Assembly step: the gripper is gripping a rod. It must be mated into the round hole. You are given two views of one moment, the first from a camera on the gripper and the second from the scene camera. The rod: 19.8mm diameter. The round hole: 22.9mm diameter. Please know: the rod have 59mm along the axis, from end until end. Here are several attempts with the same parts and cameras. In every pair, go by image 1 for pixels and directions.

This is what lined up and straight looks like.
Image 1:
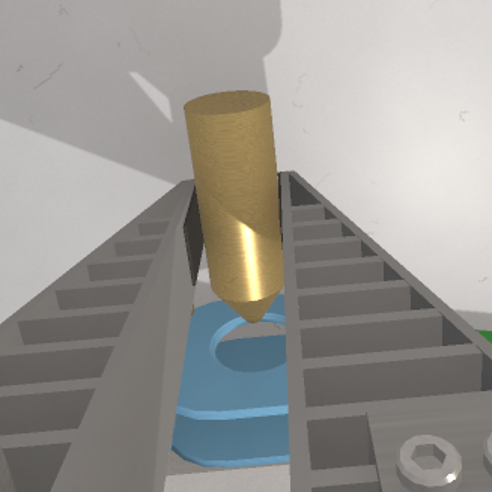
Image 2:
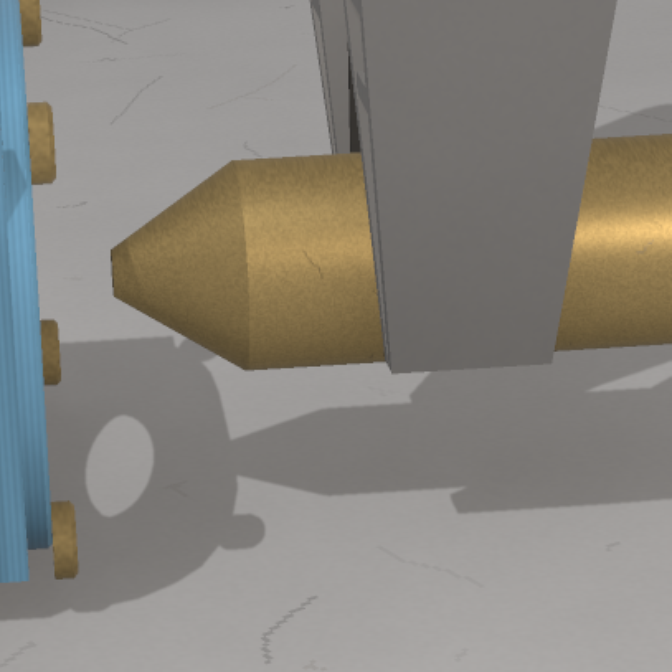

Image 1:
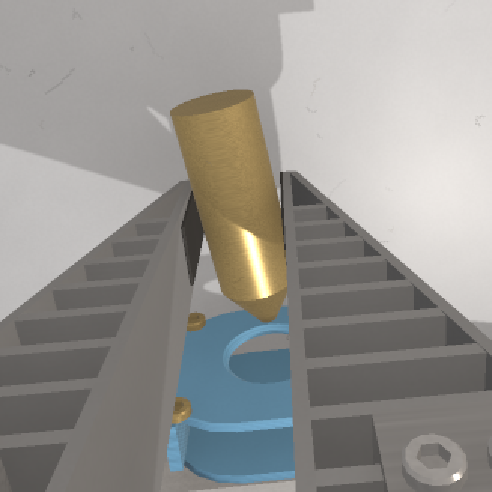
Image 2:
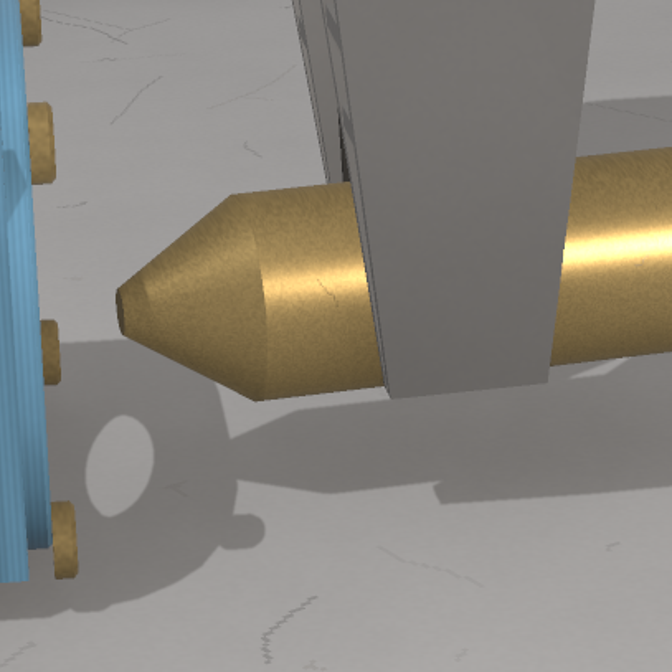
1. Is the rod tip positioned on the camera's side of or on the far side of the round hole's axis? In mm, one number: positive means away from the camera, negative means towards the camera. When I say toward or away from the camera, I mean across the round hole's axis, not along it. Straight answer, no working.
3.9
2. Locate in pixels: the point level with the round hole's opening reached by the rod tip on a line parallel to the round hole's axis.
[271, 342]
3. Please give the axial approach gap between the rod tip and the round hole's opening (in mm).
7.7 mm

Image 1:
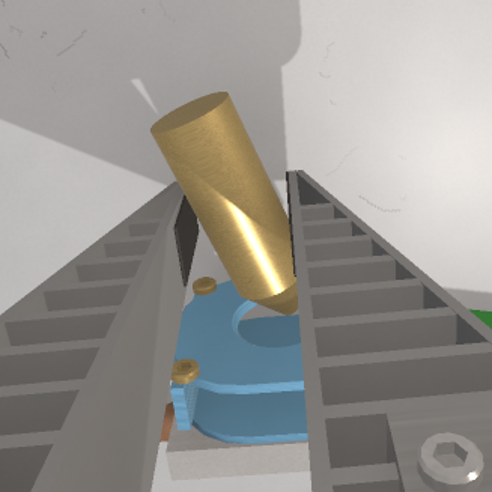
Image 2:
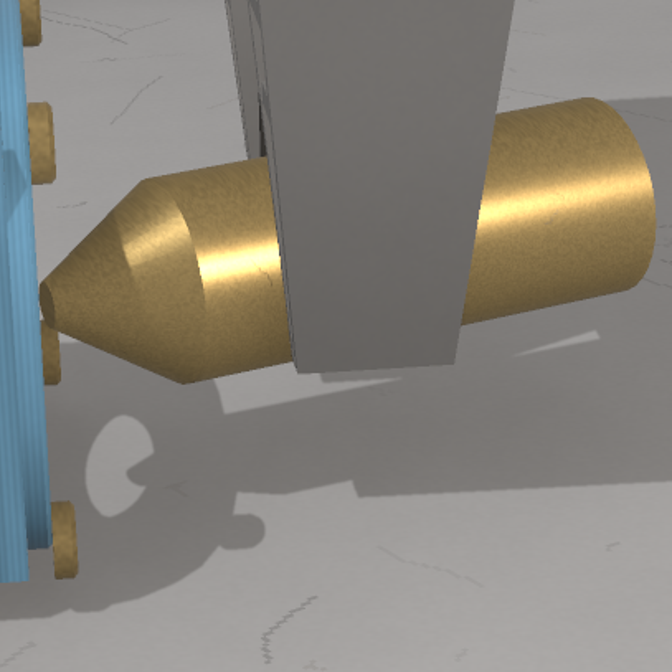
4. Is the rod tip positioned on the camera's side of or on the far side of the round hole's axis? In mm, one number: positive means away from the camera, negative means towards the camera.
1.5
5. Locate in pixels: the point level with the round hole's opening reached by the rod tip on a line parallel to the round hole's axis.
[290, 312]
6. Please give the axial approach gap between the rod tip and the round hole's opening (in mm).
0.9 mm

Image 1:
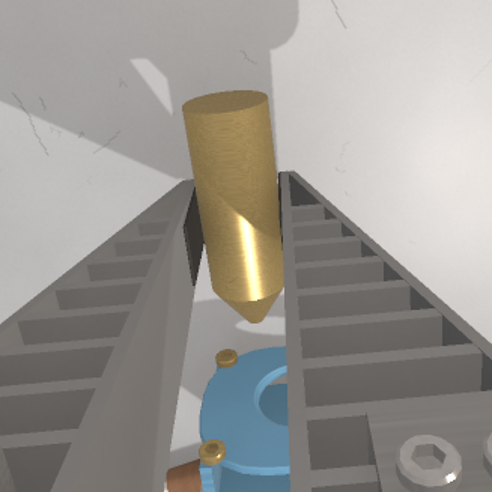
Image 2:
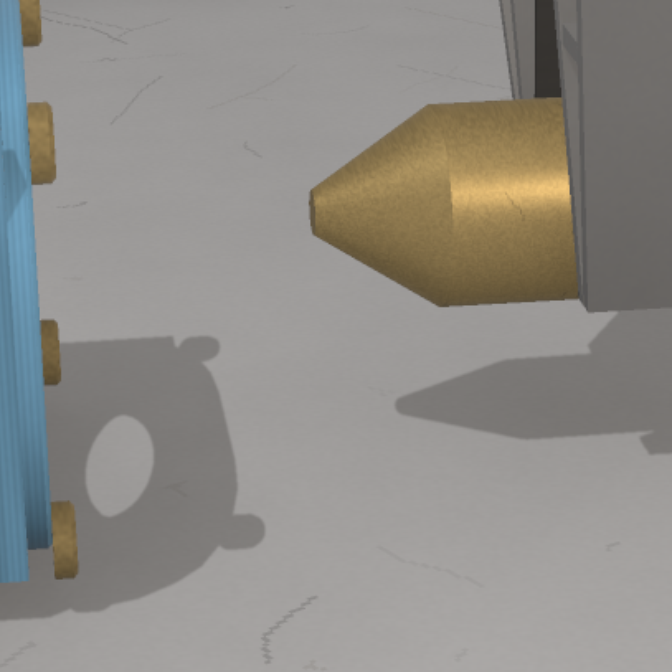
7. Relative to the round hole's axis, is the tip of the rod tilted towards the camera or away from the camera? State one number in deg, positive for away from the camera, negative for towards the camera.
-0.8
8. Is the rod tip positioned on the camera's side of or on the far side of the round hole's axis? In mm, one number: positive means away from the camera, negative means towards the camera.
-0.8
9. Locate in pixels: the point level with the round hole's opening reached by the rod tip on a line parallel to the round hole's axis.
[265, 399]
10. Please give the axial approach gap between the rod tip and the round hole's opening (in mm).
27.2 mm
